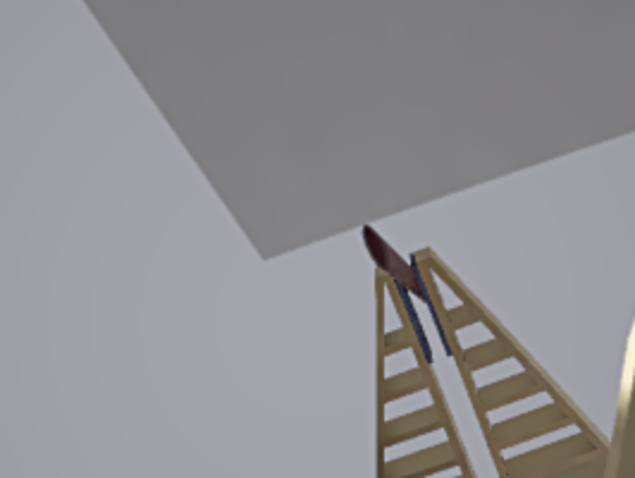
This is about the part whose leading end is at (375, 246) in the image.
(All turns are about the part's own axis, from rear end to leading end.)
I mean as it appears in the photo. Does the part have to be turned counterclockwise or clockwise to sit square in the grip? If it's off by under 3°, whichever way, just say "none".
Clockwise
